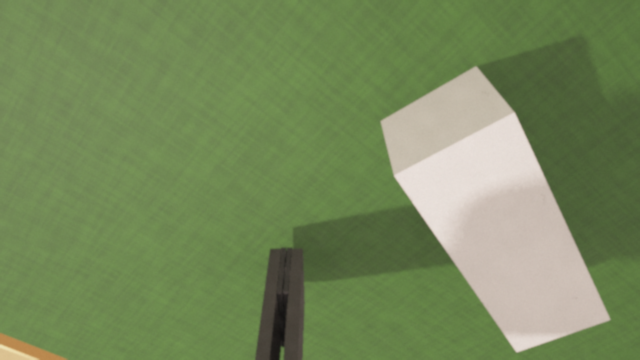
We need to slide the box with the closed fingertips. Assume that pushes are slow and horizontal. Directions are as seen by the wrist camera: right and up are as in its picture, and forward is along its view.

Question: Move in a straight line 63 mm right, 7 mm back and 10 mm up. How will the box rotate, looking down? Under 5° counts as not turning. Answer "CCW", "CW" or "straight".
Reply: CCW

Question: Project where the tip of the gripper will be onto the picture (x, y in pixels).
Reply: (501, 246)

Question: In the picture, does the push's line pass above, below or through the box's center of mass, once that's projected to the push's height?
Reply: Below it
